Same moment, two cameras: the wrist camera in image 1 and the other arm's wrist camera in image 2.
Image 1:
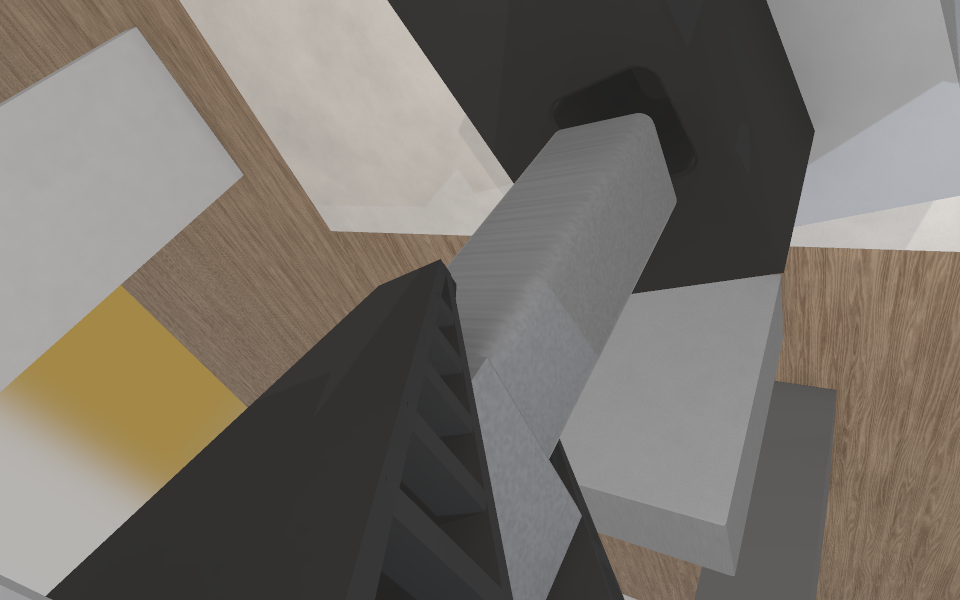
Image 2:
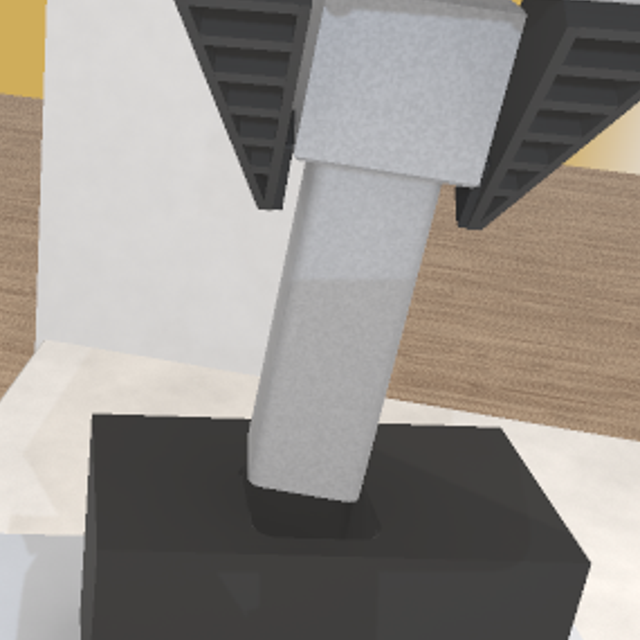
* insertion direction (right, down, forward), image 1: [0.43, -0.71, 0.55]
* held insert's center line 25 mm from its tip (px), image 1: (577, 226)
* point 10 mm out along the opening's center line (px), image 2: (312, 467)
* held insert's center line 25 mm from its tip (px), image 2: (321, 379)
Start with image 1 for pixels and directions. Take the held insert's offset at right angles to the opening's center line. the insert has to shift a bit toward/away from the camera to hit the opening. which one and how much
toward, 1.8 mm
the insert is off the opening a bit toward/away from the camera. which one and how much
away, 1.8 mm
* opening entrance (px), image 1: (620, 137)
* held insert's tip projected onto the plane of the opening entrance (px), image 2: (296, 499)
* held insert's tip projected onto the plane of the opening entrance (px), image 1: (626, 146)
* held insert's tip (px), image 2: (301, 464)
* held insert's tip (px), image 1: (613, 170)
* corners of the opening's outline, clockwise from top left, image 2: (239, 464), (353, 468), (382, 538), (256, 534)
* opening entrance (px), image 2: (307, 499)
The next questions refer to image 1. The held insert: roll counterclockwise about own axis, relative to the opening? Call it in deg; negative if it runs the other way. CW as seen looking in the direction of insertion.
-9
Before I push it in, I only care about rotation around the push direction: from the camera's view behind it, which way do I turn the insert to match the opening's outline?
Counterclockwise
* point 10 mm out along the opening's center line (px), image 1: (608, 159)
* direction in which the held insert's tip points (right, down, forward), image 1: [0.47, -0.66, 0.58]
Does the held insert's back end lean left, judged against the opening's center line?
yes
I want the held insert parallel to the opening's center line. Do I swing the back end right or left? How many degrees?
3° right
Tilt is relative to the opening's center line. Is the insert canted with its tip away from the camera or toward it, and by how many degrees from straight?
Tip away from the camera, 2°
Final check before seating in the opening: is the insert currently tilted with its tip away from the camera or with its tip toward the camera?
It is tilted with its tip 2° away from the camera.
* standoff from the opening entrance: 10.8 mm
